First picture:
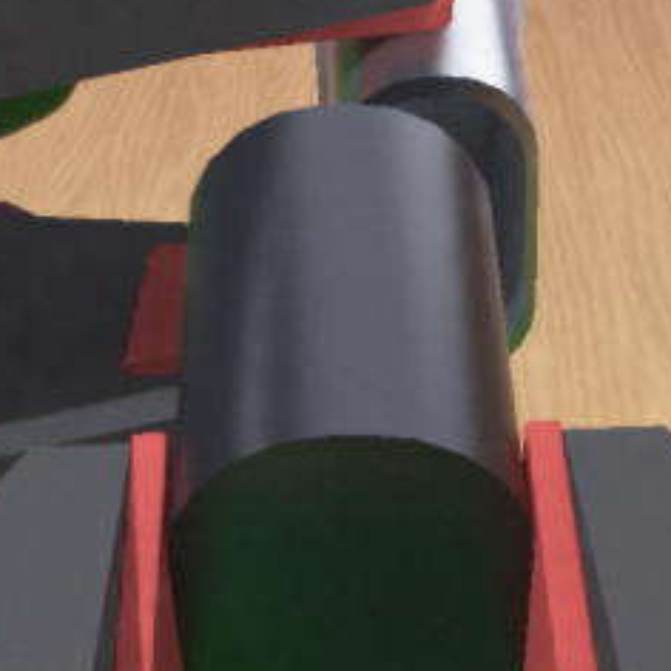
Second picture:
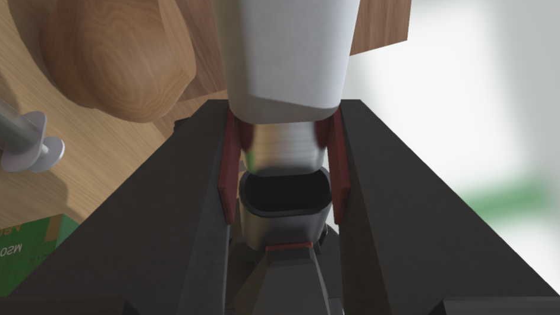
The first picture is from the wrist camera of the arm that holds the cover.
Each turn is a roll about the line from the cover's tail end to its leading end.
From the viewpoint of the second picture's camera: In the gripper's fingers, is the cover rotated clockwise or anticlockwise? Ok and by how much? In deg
0.0°
